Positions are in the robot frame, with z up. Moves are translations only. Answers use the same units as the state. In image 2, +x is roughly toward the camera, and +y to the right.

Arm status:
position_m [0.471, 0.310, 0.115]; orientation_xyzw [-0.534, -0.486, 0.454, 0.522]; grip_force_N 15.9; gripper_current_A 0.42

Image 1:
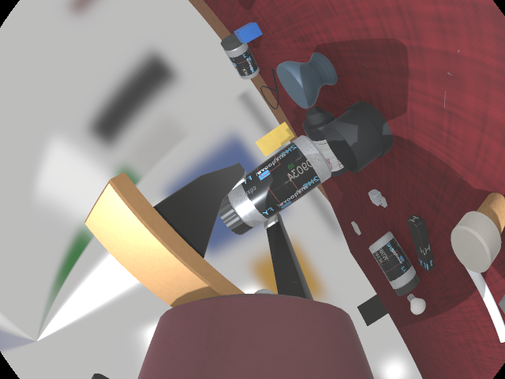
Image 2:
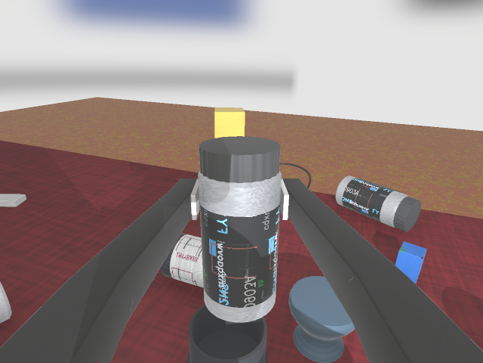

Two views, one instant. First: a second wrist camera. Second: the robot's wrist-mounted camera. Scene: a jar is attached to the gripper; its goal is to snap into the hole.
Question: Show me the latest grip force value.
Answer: 15.9 N

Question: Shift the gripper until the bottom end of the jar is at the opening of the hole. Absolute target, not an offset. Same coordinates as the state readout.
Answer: [0.473, 0.303, 0.097]

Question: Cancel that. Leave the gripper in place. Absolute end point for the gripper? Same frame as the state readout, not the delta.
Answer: [0.471, 0.310, 0.115]
